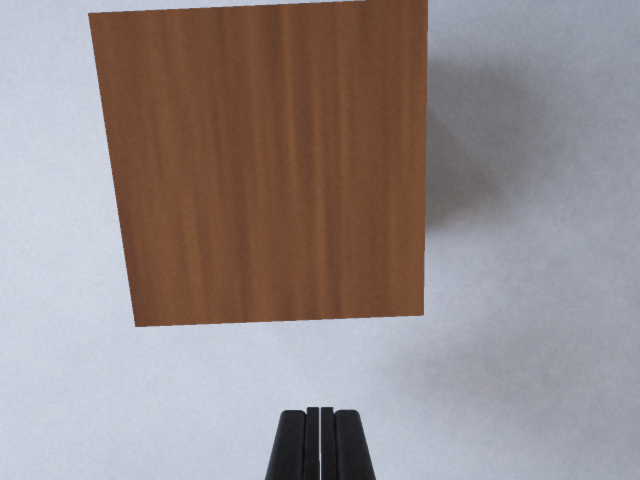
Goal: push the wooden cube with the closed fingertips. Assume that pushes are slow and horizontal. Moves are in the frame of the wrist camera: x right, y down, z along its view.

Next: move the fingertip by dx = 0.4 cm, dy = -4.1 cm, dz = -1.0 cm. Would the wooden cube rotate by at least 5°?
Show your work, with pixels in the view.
The push goes from [320, 446] to [343, 234].
In the view, it goes mostly up.
The center of mass is at [281, 164]. Projected to the push's height, it's at [278, 167].
The push's line passes right of the center of mass.
Pushing up, right of the center of mass, turns it counterclockwise.
Answer: Yes.

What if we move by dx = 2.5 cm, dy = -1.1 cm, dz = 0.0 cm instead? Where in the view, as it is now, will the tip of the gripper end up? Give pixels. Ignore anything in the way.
[448, 390]

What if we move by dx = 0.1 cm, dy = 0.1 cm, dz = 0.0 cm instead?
[326, 453]

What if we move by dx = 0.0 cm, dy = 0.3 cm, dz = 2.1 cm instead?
[320, 418]

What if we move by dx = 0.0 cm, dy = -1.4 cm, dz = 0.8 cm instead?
[320, 361]
